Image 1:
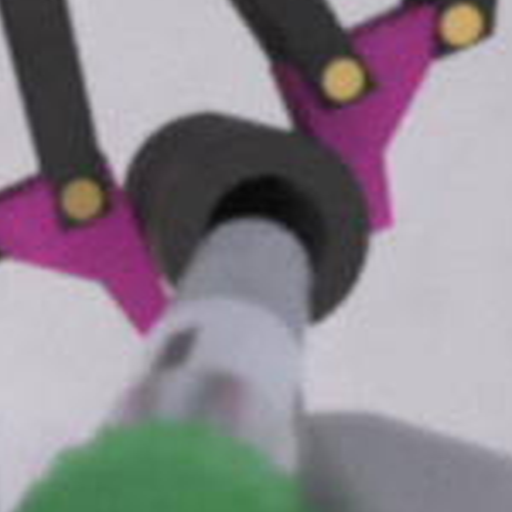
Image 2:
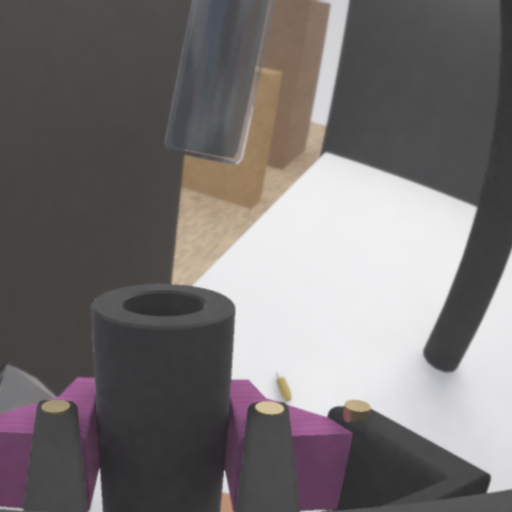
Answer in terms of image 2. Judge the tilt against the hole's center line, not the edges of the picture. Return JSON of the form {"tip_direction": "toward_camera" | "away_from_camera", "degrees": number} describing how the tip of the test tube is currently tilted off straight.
{"tip_direction": "away_from_camera", "degrees": 4}

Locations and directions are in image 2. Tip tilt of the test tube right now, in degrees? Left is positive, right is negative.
+11°

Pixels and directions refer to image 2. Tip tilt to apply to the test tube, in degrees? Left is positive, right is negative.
-11°

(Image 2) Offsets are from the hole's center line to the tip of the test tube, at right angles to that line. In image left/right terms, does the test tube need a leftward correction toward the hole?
Yes
